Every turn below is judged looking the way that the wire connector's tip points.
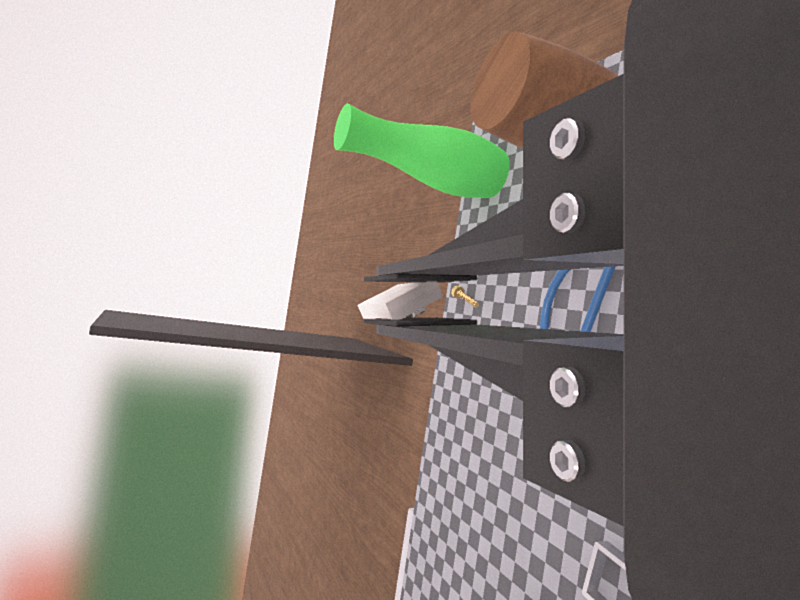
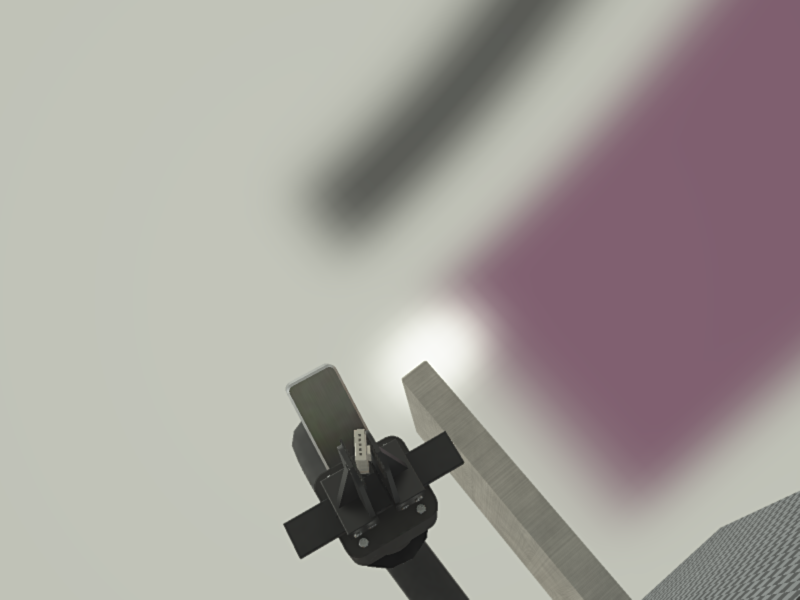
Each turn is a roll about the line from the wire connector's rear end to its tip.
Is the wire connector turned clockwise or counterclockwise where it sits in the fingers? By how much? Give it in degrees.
Counterclockwise, 25°
